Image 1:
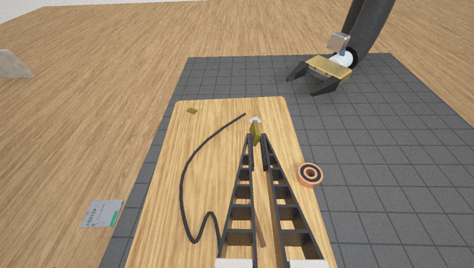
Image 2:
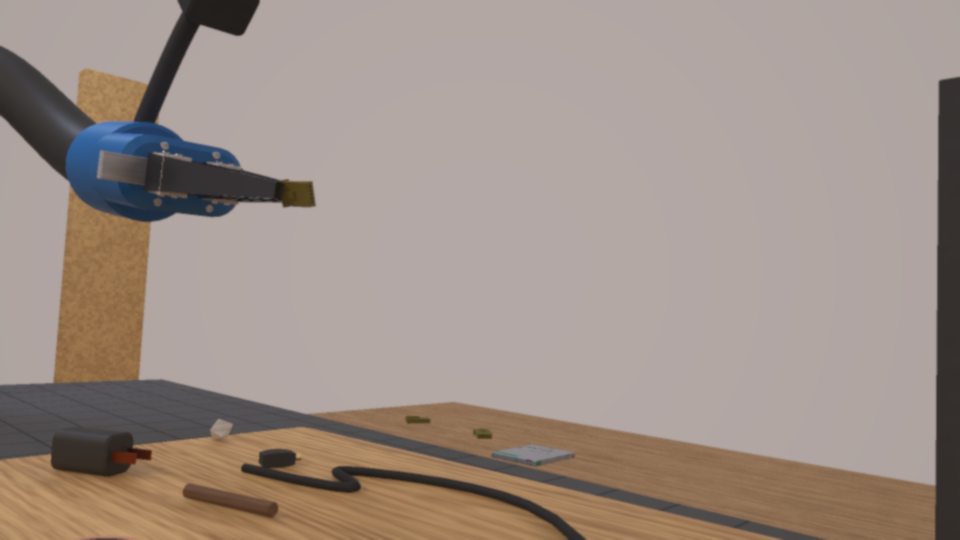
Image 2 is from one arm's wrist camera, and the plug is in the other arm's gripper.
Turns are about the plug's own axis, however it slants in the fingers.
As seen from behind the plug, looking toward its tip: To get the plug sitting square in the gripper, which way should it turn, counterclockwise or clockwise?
Counterclockwise

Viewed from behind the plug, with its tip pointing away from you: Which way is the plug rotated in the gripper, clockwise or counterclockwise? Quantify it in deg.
Clockwise, 17 degrees

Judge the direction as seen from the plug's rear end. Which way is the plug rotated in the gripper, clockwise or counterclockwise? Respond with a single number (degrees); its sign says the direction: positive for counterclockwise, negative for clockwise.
-17
